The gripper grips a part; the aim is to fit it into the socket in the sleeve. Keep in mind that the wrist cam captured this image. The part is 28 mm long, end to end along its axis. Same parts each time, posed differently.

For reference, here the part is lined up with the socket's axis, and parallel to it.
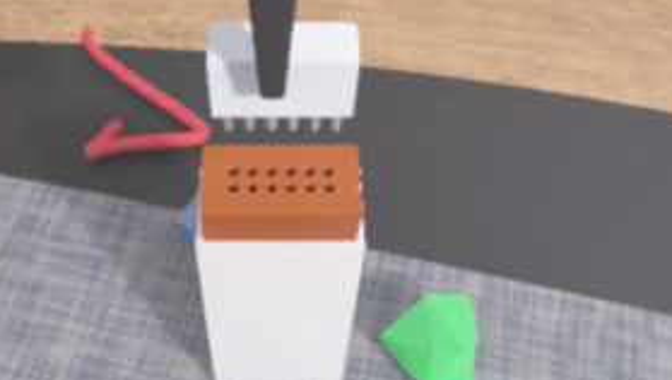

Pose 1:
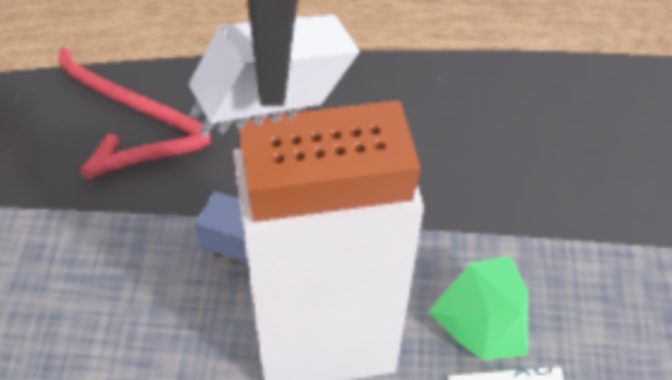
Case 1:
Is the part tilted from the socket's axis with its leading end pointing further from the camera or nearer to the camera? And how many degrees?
3° nearer

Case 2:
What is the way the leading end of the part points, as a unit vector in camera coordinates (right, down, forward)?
[-0.40, 0.46, 0.79]

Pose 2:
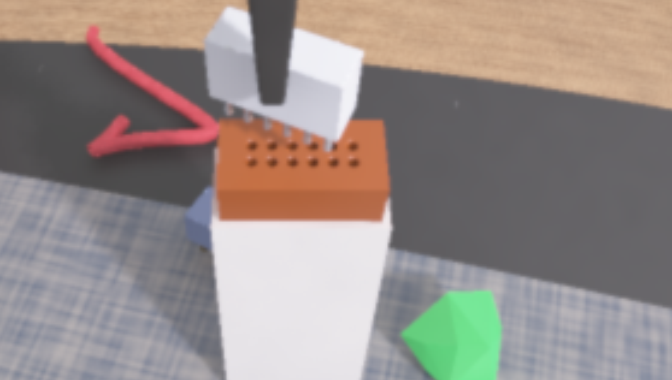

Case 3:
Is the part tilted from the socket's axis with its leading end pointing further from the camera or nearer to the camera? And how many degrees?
2° further

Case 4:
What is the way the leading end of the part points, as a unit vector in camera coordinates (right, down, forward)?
[0.00, 0.43, 0.90]

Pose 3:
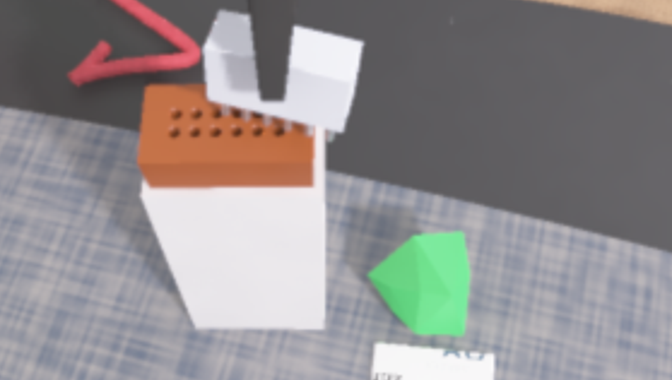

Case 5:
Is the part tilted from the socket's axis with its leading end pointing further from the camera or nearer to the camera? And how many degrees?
3° nearer

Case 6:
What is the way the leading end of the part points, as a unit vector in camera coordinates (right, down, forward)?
[-0.02, 0.38, 0.93]

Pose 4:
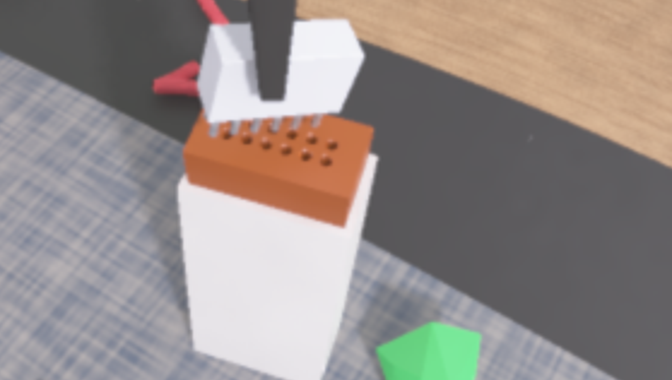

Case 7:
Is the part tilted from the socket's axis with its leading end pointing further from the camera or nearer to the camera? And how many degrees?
3° nearer

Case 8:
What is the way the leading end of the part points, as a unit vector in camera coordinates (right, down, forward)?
[-0.22, 0.47, 0.86]

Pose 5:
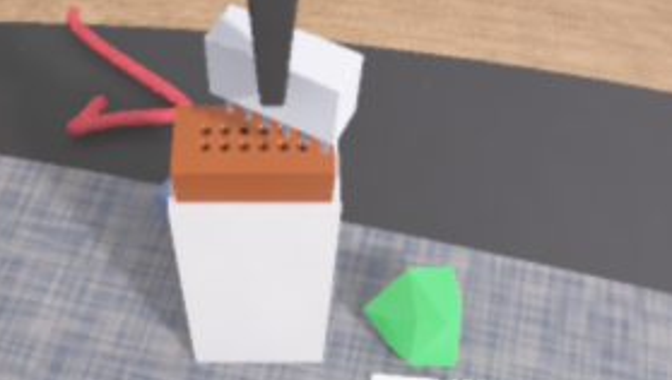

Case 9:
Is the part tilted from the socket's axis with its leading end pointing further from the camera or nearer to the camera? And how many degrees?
1° further

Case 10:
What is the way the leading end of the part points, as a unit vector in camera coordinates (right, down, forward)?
[0.00, 0.42, 0.91]

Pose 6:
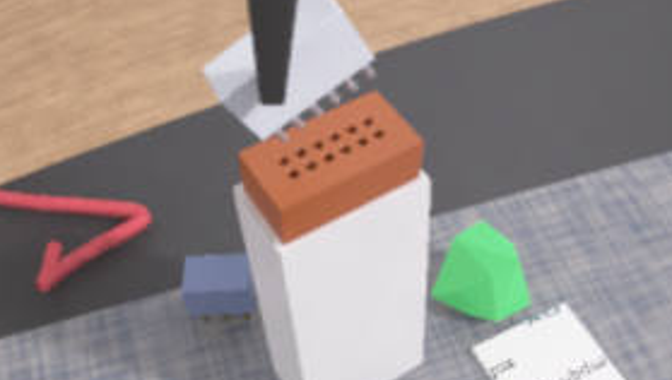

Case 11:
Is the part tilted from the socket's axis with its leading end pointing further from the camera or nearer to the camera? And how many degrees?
15° further

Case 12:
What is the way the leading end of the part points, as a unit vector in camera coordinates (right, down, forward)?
[0.45, 0.27, 0.85]

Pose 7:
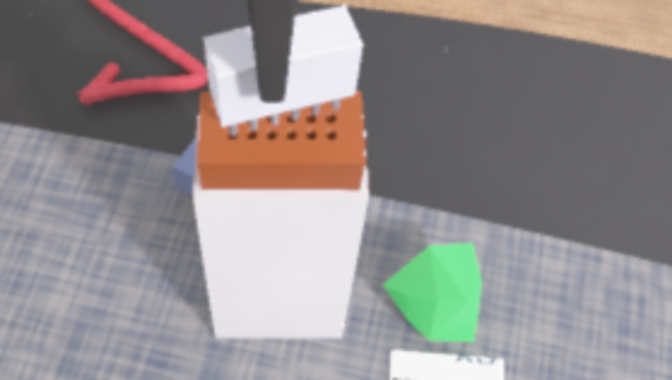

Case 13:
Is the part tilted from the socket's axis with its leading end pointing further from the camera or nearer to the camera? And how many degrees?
0°

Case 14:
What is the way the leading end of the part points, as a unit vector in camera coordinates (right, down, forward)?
[0.00, 0.36, 0.93]
